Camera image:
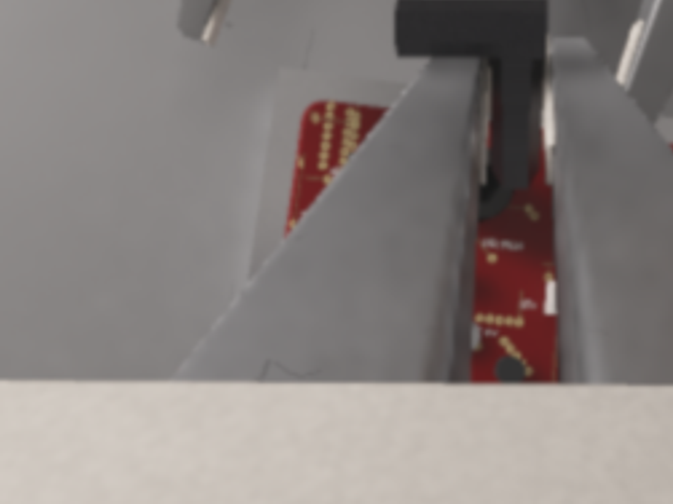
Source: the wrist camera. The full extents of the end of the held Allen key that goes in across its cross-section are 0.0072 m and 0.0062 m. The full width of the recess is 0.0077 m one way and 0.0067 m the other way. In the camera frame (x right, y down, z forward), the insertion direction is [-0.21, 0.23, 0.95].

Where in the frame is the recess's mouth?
(479, 182)

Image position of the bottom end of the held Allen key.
(515, 170)

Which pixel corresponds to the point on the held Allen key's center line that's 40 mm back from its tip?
(516, 28)

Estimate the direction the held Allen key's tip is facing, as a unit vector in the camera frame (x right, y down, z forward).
[-0.01, 0.52, 0.86]

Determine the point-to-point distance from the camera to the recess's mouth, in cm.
19.6 cm

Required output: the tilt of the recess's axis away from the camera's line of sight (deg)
12°

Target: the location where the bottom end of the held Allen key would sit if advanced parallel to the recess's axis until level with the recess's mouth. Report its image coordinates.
(478, 192)

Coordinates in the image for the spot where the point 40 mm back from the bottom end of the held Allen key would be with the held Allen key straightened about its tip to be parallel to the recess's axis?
(586, 130)

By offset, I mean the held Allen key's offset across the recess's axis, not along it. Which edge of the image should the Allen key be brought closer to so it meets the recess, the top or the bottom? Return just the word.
top

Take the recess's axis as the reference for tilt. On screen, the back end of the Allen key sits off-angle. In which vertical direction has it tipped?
Up

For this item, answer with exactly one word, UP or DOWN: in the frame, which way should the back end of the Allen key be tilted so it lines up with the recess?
DOWN

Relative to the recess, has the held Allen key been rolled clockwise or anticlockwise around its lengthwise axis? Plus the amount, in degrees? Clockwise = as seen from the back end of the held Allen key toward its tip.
Anticlockwise, 3°

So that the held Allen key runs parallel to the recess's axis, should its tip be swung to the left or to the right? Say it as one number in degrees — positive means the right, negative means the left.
-11

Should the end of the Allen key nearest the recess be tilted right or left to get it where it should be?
left

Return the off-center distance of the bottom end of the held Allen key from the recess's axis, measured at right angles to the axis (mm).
2 mm
